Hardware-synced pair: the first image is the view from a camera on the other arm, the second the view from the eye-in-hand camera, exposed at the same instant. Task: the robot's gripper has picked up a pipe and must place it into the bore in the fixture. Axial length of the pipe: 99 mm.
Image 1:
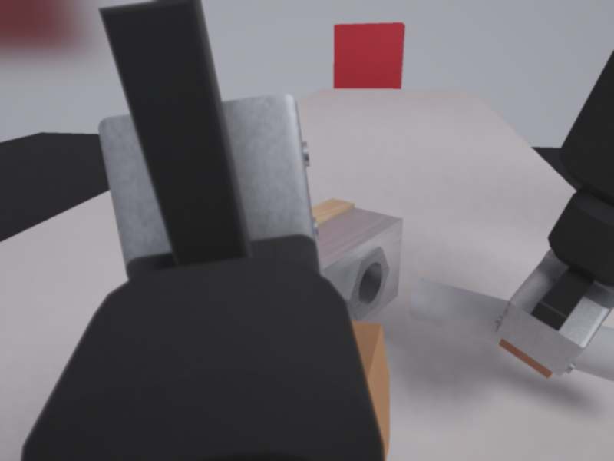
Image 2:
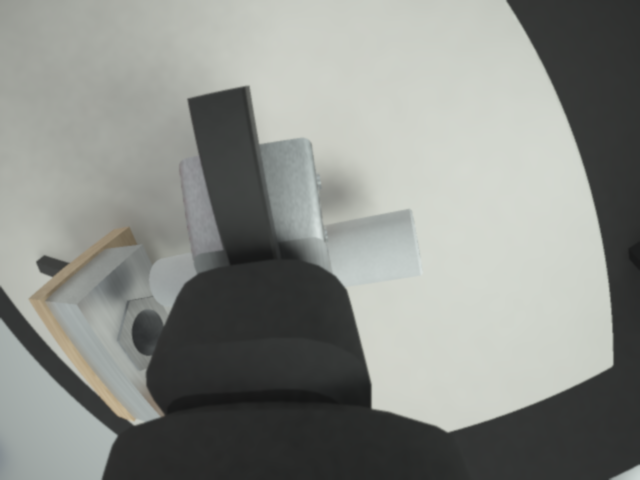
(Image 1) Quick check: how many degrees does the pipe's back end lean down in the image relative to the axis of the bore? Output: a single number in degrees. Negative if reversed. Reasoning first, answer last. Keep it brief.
Tip at [417, 298]
50 mm back along its center line: [528, 330]
If it were straight, that would be at [526, 335]
The difference has a component of 5.5 px up in the image
At about 2.34 px/mm, that's 5.5 / 2.34 = 2.4 mm
Its back end leans asin(2.4 / 50) = 3° that way, so its tip points down in the image
So: -3
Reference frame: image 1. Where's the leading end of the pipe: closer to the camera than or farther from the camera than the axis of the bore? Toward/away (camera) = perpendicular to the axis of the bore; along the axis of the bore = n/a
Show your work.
Image 1: tip at [417, 298], bore at [370, 284]
Image 2: tip at [167, 282], bore at [148, 332]
Let g be the gap along the axis, d the offset away from image 1's camera, and s the offset downward in image 1
s ≈ -0.9 mm
In image 1 it looks 23.3 mm out along the axis: 0.9 g + 0.43 d = 23.3
In image 2 it looks -21.6 mm across the axis (down is positive): -0.97 d - 0.24 s = -21.6
Solving: g = 15.1 mm, d = 22.5 mm
So: Farther
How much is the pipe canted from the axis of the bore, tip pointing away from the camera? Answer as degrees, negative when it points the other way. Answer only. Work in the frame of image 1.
-5
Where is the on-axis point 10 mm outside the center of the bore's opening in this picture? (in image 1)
[389, 290]
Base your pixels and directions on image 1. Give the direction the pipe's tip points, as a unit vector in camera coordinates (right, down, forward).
[-0.84, -0.20, 0.50]
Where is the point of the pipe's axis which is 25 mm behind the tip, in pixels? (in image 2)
[212, 275]
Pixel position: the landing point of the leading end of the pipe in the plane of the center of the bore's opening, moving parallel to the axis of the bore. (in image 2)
[143, 282]
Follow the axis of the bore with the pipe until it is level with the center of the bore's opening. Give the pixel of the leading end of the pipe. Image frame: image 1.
[389, 288]
